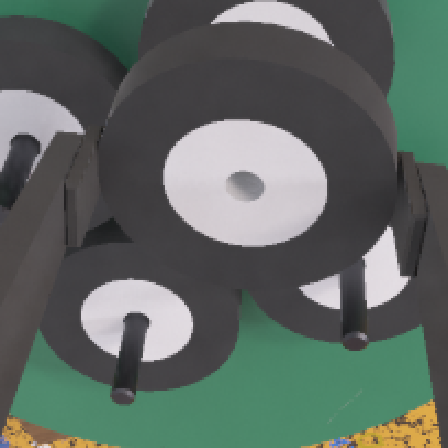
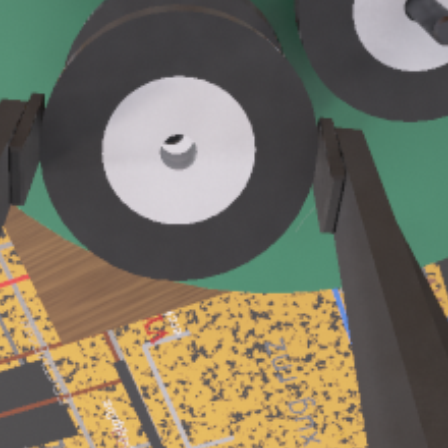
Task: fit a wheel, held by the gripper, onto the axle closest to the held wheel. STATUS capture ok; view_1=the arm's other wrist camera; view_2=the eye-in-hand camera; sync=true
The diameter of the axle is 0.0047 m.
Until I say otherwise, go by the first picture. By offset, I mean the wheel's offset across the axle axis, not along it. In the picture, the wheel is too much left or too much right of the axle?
Too much left
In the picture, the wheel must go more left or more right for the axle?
More right
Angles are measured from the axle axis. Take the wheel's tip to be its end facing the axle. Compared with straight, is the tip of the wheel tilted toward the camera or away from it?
The tip is tilted 5° toward the camera.
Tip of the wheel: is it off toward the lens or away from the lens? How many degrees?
Toward the lens, 5°
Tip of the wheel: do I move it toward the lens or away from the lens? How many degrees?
Away from the lens, 5°
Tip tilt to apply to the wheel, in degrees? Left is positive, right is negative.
+3°
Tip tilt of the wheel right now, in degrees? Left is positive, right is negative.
-3°
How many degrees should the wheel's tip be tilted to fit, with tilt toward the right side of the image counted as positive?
-3°
